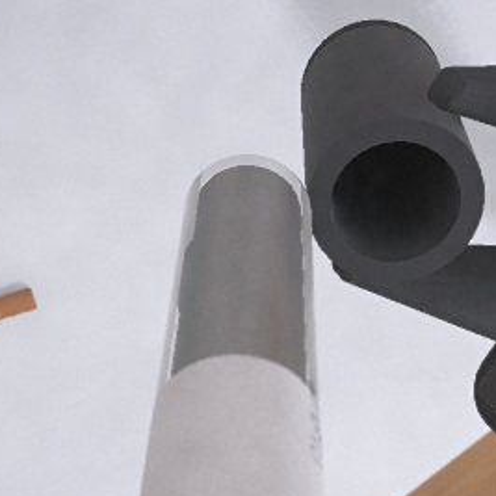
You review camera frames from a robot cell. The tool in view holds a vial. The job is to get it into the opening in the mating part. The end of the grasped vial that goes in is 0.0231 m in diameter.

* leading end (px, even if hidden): (247, 210)
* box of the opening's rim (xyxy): [330, 141, 460, 261]
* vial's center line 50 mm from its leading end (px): (239, 363)
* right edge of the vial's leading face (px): (304, 205)
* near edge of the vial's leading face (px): (241, 158)
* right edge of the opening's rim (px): (460, 197)
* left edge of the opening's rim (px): (330, 209)
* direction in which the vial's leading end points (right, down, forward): [0.03, -0.58, 0.81]
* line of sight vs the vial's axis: 26.4 degrees
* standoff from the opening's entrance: 6 mm
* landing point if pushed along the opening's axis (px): (248, 196)
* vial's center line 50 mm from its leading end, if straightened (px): (240, 353)
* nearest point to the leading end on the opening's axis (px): (398, 217)

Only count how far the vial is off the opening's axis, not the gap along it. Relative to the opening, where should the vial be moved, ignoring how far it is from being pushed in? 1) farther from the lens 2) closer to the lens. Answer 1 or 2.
1

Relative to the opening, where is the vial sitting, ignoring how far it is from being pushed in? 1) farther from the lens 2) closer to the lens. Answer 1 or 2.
2

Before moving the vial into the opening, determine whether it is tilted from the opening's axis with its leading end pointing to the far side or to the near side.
near side

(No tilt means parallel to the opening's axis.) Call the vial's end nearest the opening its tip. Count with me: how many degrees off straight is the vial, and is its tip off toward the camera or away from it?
2.1 degrees, toward the camera.

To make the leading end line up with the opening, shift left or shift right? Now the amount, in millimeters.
right, 27 mm
